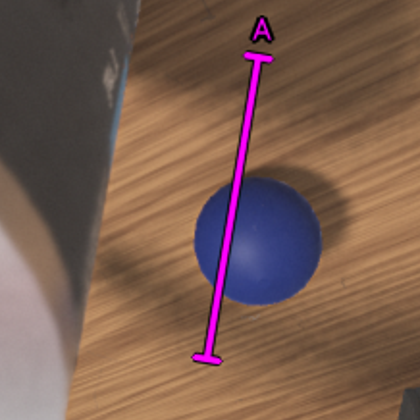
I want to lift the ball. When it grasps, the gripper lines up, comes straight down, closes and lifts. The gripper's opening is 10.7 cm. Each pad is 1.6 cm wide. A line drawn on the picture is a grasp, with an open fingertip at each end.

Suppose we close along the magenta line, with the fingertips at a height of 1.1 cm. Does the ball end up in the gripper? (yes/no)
yes
